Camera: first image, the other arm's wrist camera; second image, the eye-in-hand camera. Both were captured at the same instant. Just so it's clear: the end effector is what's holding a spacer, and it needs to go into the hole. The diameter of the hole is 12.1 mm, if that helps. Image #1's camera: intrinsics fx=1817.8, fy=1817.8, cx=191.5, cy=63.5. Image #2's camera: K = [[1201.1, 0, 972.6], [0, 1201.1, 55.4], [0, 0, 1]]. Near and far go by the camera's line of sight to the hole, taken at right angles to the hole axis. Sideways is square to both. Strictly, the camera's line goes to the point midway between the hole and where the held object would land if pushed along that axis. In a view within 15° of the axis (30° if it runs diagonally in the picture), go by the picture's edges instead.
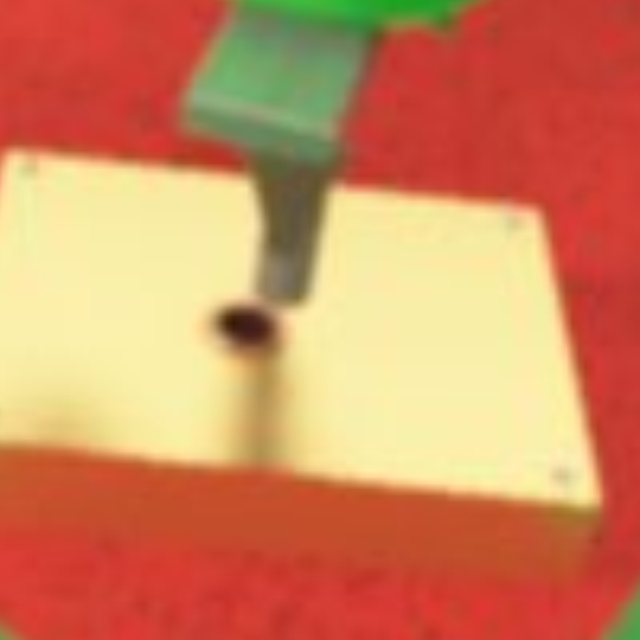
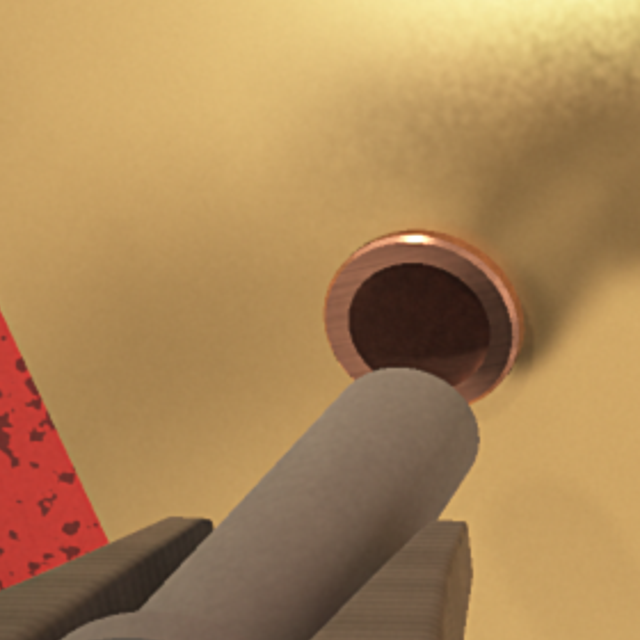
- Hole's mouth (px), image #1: (246, 325)
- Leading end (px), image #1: (281, 290)
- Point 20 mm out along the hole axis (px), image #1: (260, 239)
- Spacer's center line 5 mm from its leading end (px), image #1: (285, 268)
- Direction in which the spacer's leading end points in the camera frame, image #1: [-0.11, 0.86, 0.50]
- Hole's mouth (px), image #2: (419, 327)
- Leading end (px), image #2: (405, 433)
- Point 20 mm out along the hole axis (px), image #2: (292, 461)
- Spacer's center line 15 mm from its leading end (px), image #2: (310, 555)
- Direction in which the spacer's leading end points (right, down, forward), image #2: [-0.02, -0.25, 0.97]
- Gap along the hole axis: 8 mm
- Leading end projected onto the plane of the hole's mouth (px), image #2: (448, 381)
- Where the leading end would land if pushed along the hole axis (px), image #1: (275, 325)

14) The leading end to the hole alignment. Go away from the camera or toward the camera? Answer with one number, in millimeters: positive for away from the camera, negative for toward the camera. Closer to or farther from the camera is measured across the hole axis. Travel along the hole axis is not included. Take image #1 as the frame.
-1
